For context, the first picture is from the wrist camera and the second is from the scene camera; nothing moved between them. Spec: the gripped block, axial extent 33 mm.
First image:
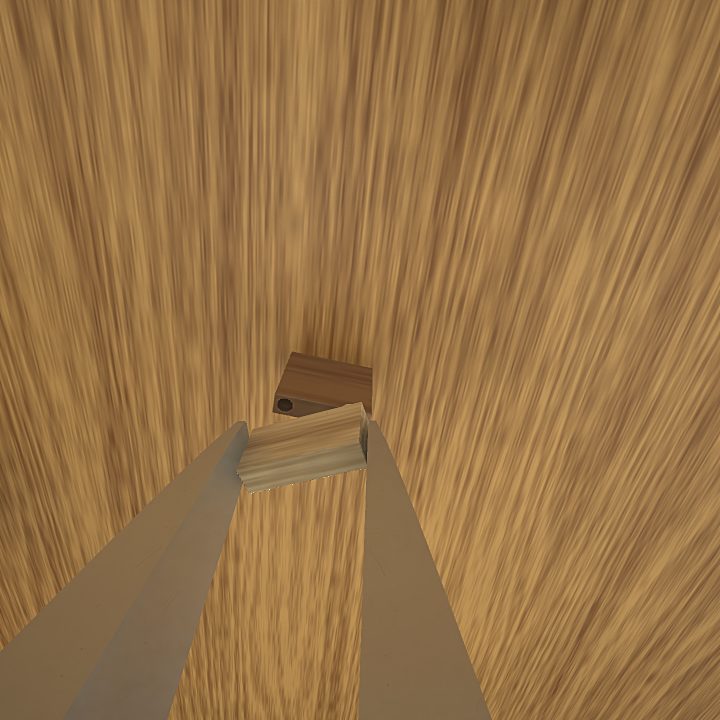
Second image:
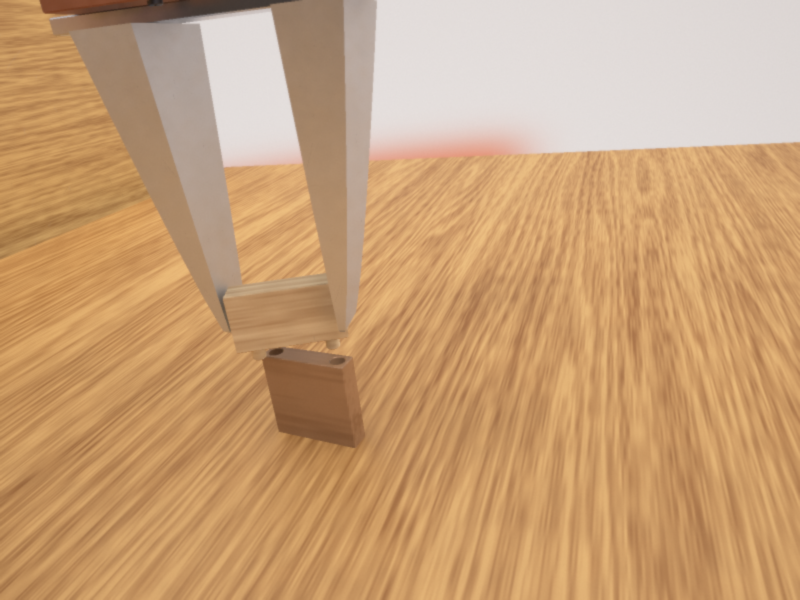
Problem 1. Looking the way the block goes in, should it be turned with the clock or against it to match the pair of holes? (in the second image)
With it
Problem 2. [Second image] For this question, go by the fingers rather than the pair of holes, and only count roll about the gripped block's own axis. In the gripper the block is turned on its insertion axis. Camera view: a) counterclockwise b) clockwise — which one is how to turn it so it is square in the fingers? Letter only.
b
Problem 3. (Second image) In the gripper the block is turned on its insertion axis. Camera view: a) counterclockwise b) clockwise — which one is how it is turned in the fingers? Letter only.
a
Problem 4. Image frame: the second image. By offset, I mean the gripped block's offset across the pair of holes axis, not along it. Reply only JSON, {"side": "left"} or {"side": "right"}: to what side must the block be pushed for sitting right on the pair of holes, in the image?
{"side": "right"}
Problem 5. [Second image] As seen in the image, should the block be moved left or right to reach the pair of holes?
Right
